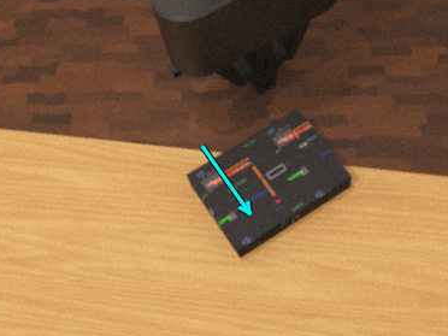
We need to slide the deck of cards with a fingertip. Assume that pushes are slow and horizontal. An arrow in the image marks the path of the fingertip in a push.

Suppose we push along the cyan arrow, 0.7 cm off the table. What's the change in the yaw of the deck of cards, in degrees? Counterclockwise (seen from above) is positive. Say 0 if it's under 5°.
36
